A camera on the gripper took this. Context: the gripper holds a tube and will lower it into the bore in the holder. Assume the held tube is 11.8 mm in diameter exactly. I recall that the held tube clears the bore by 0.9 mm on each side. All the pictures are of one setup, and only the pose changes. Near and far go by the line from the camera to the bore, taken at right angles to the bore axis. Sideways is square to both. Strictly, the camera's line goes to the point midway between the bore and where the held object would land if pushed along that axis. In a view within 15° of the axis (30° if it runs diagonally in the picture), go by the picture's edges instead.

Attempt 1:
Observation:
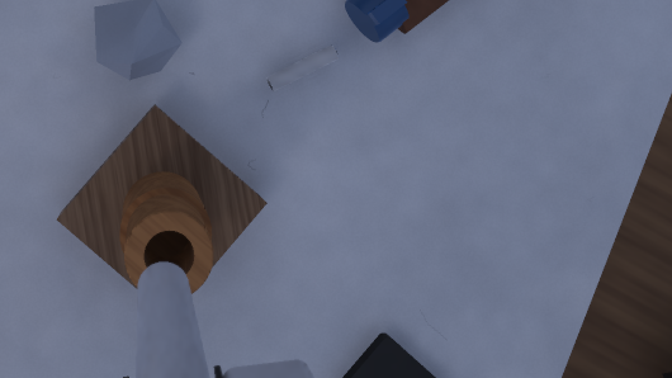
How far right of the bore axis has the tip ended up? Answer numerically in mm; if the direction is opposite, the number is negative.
-2.5
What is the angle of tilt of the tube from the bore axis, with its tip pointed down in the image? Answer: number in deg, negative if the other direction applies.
0.0
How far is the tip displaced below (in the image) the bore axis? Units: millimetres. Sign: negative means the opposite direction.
-0.5

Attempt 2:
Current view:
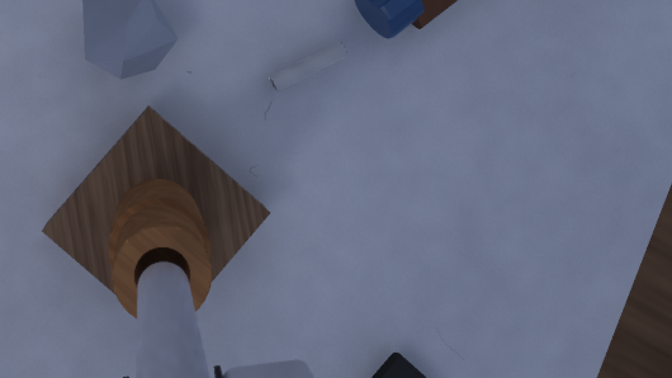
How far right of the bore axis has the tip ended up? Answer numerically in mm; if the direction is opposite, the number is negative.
0.0
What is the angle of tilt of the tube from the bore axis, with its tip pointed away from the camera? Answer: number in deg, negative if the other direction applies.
0.0
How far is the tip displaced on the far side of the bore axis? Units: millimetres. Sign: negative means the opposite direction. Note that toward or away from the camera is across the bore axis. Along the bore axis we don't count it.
0.0

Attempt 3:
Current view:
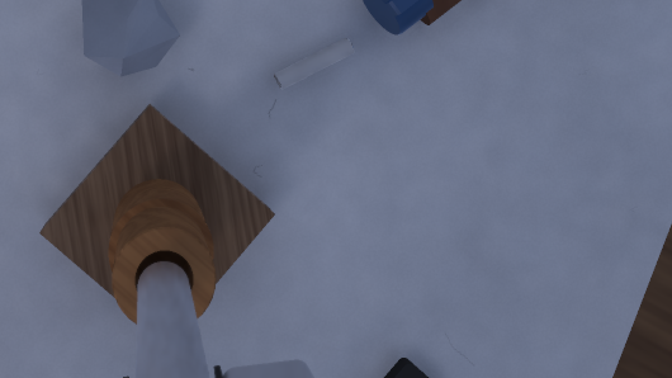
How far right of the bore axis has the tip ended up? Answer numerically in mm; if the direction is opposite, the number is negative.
-0.3
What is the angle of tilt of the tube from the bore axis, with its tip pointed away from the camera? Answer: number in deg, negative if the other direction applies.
-0.1
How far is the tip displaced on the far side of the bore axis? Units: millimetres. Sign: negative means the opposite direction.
+0.8

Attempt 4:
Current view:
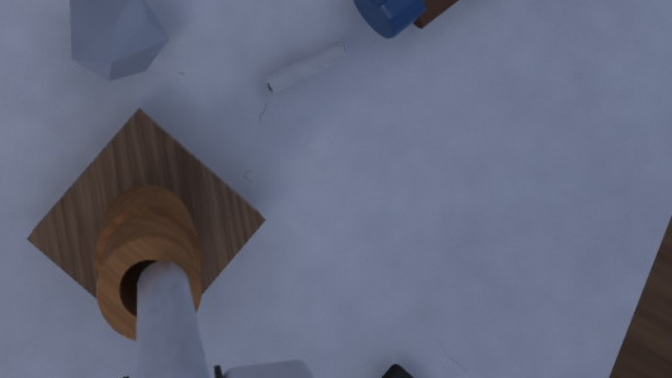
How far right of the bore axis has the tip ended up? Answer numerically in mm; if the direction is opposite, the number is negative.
+3.2
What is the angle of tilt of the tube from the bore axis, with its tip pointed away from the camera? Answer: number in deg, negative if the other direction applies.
0.0
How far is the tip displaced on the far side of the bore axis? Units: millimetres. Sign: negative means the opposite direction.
-0.6

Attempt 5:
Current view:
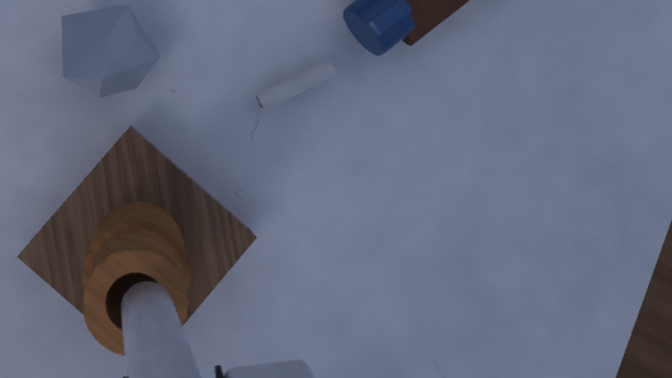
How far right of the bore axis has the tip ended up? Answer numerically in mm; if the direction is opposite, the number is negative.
+2.6
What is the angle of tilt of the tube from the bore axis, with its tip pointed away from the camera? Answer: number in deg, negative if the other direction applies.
+1.8
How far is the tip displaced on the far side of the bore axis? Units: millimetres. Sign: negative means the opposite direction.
+0.9

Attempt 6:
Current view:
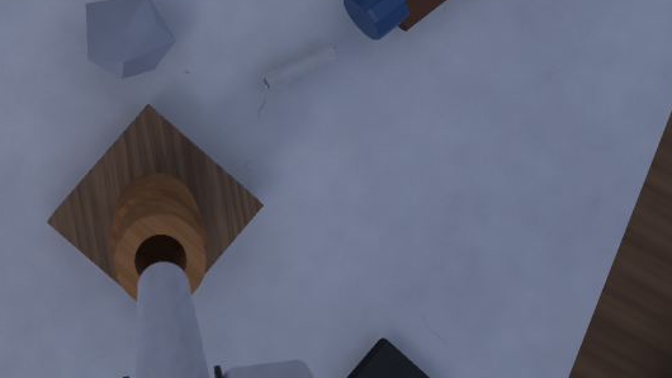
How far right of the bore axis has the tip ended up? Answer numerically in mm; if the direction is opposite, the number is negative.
0.0
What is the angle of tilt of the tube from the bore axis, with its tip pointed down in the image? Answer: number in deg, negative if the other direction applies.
0.0
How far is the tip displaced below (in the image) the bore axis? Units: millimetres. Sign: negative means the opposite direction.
0.0

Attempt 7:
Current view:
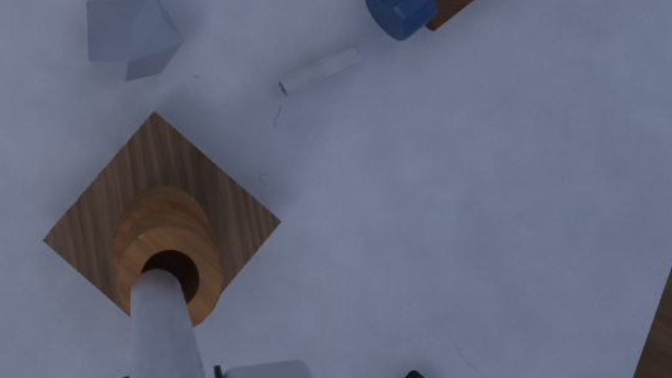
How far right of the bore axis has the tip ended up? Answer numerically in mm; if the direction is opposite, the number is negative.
-3.0
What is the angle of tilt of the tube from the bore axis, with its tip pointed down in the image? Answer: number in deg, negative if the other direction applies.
-0.8
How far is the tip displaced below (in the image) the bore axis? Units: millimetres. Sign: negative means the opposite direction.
+3.3

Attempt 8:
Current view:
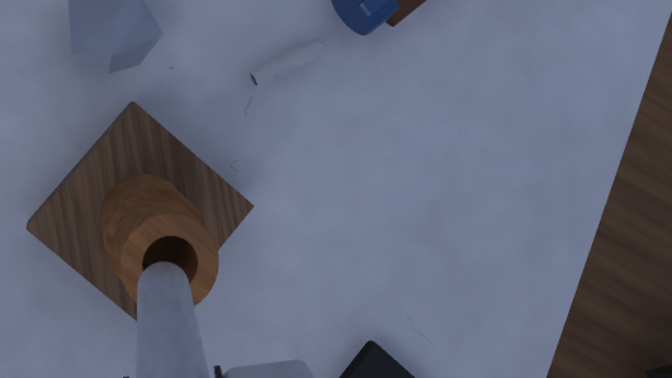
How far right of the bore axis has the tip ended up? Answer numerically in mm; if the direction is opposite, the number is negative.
-4.0
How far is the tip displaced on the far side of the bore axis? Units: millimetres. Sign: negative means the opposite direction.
+1.1
